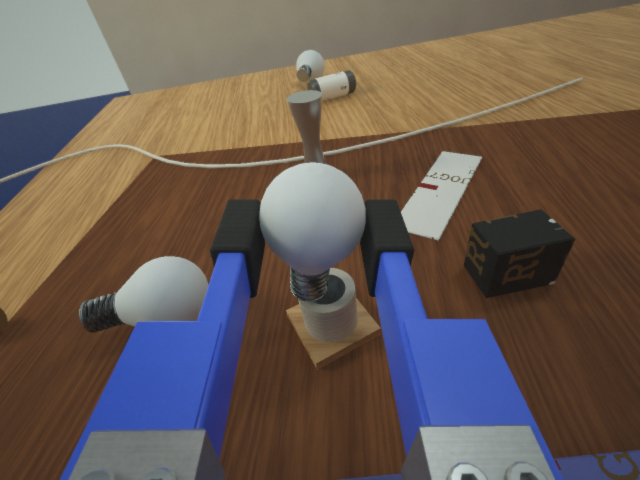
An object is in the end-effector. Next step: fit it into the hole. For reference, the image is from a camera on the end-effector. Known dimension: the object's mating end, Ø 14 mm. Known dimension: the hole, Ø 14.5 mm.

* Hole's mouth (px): (325, 288)
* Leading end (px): (308, 288)
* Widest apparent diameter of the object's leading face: 37 px
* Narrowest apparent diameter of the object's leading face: 28 px
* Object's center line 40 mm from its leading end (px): (313, 195)
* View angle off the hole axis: 41°
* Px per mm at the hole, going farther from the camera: 2.1
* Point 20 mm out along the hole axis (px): (318, 248)
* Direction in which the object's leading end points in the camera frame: [-0.06, 0.76, 0.65]
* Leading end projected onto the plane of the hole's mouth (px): (309, 290)

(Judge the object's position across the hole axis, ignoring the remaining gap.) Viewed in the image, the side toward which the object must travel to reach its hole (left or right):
Right

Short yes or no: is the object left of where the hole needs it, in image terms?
Yes

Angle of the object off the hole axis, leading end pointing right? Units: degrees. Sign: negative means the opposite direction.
-11

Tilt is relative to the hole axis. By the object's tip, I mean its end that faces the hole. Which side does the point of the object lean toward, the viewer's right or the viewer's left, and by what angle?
The viewer's left, 11°
